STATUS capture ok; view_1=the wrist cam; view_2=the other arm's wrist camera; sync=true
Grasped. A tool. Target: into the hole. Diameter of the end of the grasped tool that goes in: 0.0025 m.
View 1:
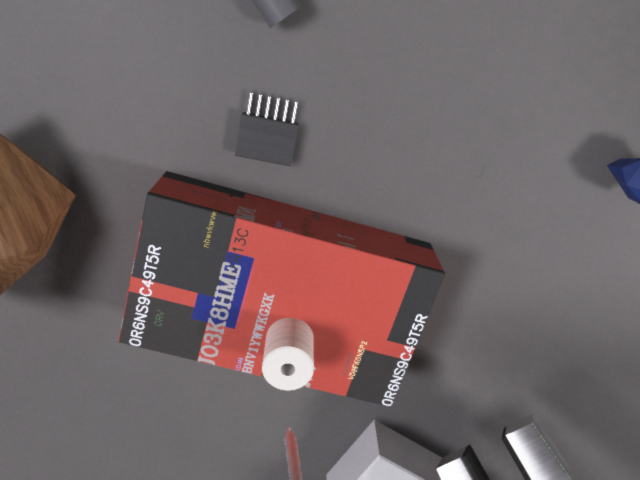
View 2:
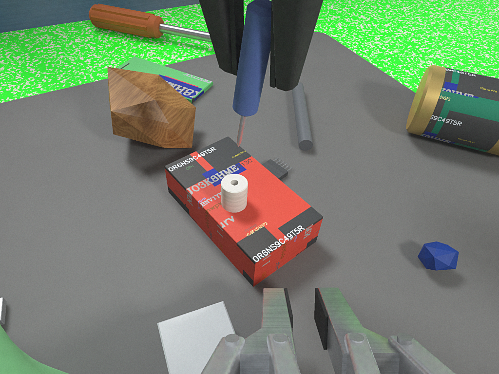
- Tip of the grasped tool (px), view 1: [288, 427]
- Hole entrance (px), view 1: [287, 369]
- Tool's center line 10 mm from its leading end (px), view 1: [293, 458]
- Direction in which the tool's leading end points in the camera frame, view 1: [-0.14, -0.37, 0.92]
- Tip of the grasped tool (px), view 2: [238, 146]
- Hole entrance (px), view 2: [234, 182]
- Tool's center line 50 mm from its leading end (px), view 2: [255, 48]
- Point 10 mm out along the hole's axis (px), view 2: [234, 168]
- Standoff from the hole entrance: 23.9 mm
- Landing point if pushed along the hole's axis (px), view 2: [237, 182]
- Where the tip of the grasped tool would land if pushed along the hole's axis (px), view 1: [292, 366]
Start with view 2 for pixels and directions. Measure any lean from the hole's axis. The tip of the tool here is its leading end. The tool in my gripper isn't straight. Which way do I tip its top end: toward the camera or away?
Away from the camera.
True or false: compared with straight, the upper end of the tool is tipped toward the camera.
True
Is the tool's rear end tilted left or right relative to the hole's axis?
Right
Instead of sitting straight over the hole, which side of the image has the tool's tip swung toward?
Left
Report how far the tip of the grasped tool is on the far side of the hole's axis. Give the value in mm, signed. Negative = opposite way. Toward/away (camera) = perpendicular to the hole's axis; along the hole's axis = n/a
0.0
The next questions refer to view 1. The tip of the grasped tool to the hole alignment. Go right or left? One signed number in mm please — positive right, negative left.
-1.1
